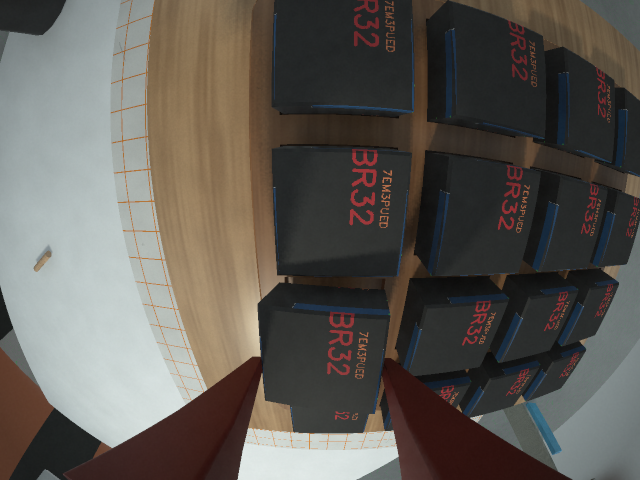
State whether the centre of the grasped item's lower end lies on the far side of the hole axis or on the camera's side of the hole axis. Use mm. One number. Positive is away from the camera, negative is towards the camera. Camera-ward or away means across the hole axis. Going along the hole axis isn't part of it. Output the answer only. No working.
-2.6
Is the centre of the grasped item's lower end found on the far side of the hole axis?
No
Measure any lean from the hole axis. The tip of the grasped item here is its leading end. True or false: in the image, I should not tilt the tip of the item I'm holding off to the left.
False
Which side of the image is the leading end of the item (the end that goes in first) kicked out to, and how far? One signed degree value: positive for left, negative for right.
-8°
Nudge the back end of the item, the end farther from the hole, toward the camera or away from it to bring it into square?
Away from it
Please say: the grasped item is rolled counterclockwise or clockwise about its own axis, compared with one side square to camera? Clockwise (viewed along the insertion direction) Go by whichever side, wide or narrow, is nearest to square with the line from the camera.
Counterclockwise
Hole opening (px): [333, 318]
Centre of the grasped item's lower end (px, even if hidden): [329, 332]
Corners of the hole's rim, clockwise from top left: [284, 276], [385, 278], [374, 350], [289, 349]
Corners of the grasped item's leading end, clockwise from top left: [282, 284], [381, 291], [372, 373], [284, 364]
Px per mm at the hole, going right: 2.4
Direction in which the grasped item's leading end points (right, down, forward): [0.16, -0.15, 0.98]
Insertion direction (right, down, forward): [0.02, -0.37, 0.93]
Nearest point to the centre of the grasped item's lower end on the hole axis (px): [334, 337]
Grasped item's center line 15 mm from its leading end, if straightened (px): [330, 361]
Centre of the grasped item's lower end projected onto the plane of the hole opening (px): [329, 313]
